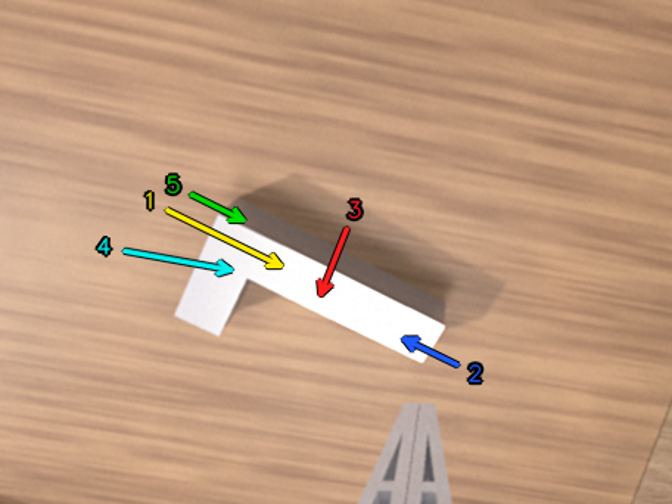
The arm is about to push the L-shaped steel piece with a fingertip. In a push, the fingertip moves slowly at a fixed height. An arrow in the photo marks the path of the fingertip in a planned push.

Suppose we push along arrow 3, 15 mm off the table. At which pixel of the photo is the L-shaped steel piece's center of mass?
[304, 281]

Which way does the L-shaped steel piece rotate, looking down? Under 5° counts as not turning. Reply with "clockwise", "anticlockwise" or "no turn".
clockwise
